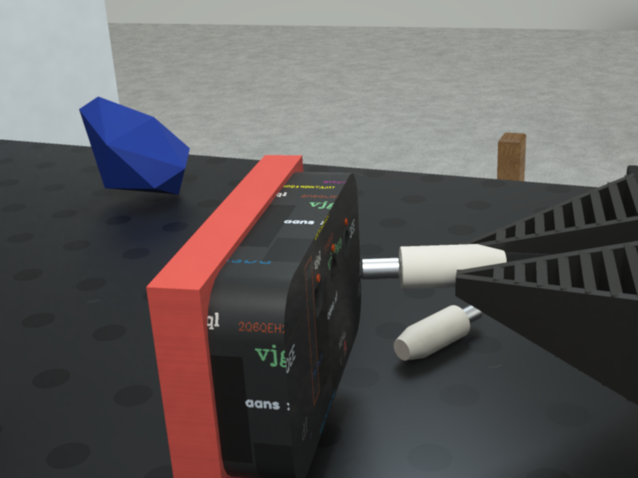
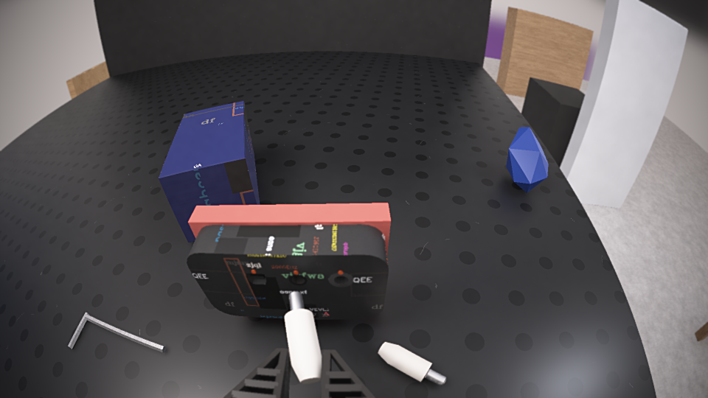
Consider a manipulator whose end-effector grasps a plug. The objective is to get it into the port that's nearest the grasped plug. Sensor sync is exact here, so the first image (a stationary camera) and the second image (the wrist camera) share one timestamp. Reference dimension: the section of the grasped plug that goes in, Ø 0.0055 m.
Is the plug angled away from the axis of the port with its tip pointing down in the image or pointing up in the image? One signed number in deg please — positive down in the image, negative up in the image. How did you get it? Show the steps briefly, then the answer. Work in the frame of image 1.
Tip at [359, 269]
30 mm back along its center line: [472, 265]
If it were straight, that would be at [474, 274]
The difference has a component of 8.9 px up in the image
At about 3.81 px/mm, that's 8.9 / 3.81 = 2.3 mm
Its tail end leans asin(2.3 / 30) = 4° that way, so its tip points down in the image
Answer: 4
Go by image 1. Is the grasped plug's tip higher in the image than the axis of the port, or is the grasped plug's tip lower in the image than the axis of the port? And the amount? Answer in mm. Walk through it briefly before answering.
Tip at [359, 269], port at [333, 267]
Gap along the axis ≈ 7.2 mm
Pushed straight in, it lands at [333, 268]
Its miss has a component of 0.9 px down in the image
Scale that way ≈ 3.73 px/mm
Offset = 0.9 / 3.73 = 0.2 mm
Answer: Lower, 0.2 mm
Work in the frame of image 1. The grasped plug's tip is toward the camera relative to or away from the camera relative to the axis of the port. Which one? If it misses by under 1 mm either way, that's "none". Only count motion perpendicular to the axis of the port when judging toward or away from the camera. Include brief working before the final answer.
Image 1: tip at [359, 269], port at [333, 267]
Image 2: tip at [295, 293], port at [298, 280]
Let g be the gap along the axis, d the offset away from image 1's camera, and s the offset downward in image 1
s ≈ 0.2 mm
In image 1 it looks 6.9 mm out along the axis: 0.98 g + 0.2 d = 6.9
In image 2 it looks -0.5 mm across the axis (right is positive): 0.97 d - 0.22 s = -0.5
Solving: g = 7.1 mm, d = -0.5 mm
Answer: none
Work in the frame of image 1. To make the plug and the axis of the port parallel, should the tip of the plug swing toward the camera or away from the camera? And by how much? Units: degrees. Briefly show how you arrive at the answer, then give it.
If it were straight, the plug would be seen about 80° from end-on
It's seen about 92° from end-on
Its tail end leans 92 - 80 = 12° away from the camera, so its tip points toward the camera
Answer: Away, 12°
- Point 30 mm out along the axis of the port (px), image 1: [446, 272]
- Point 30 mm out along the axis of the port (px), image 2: [291, 343]
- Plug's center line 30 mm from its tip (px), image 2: [306, 359]
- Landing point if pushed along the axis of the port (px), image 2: [296, 280]
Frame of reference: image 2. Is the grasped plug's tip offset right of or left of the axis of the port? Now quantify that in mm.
Left, 0.5 mm
